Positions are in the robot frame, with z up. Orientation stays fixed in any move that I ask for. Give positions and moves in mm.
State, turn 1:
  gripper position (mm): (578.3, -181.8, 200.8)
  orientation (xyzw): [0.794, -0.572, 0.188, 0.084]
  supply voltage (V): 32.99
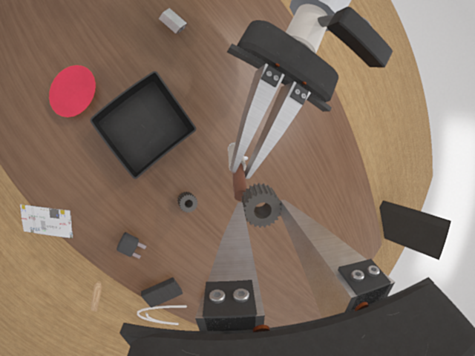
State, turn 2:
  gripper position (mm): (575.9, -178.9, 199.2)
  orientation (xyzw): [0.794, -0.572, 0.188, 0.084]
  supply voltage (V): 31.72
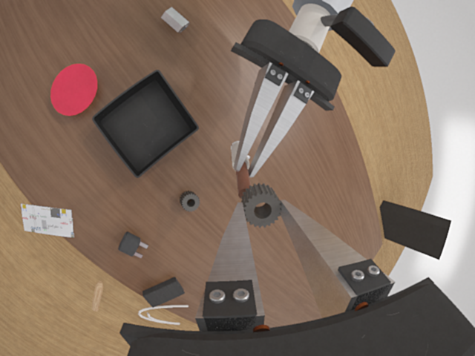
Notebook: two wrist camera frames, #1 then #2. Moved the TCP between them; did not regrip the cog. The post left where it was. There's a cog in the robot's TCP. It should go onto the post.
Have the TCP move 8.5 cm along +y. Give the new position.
(575.9, -93.9, 199.2)
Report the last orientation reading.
[0.794, -0.572, 0.188, 0.084]
